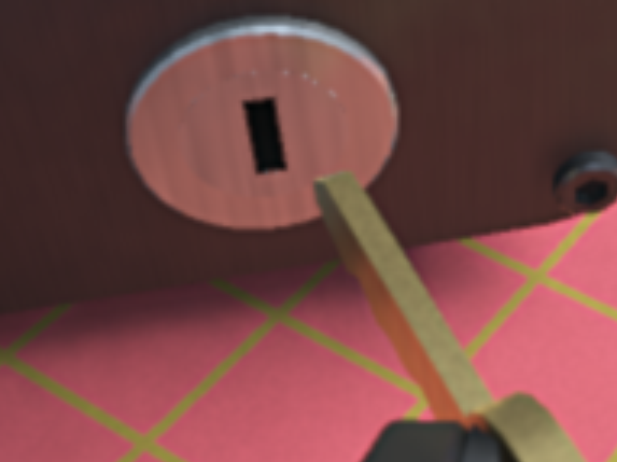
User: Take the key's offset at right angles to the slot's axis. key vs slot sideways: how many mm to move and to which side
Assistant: 4.2 mm, left
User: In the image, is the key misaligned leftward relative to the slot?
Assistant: No
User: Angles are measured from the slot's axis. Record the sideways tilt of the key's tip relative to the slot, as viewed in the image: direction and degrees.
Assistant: Left, 15°
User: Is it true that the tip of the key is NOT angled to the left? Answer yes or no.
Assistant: no
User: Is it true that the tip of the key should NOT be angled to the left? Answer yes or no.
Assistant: yes
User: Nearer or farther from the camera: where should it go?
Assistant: farther
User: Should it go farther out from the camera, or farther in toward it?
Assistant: Farther out from the camera, 1.7 mm.
